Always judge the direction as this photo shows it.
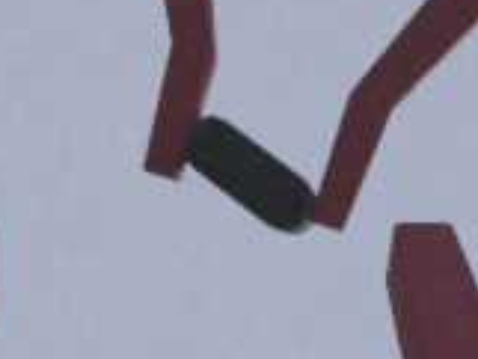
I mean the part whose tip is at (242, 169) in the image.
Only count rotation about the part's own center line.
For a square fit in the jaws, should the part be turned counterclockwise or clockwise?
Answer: Counterclockwise
